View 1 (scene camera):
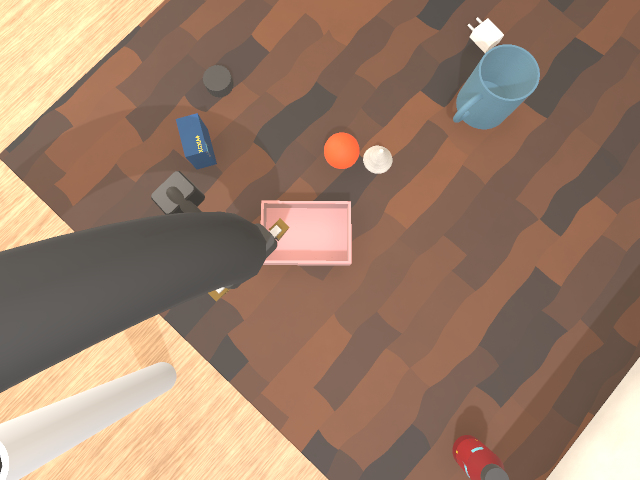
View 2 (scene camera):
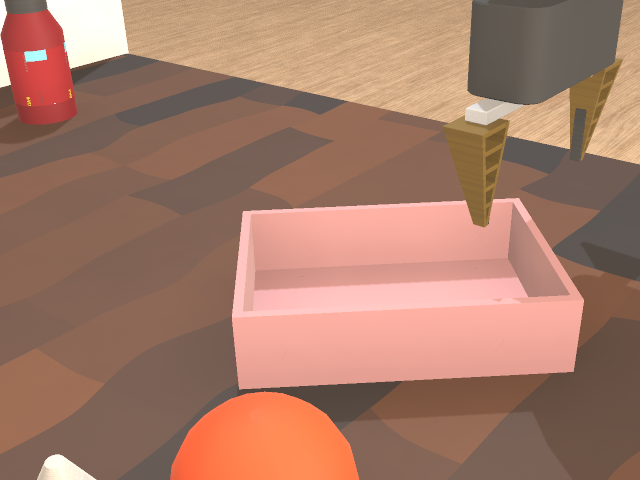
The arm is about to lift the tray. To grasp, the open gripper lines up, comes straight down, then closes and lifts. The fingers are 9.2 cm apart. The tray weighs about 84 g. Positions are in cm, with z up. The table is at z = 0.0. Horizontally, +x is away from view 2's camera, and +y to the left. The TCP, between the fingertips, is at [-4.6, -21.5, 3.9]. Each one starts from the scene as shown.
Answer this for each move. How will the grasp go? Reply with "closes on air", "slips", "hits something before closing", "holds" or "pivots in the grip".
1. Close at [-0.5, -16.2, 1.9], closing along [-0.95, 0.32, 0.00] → hits something before closing
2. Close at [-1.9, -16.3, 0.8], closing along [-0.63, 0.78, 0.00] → hits something before closing
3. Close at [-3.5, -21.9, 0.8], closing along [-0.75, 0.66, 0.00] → holds
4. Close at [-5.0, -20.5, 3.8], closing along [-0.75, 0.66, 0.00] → closes on air
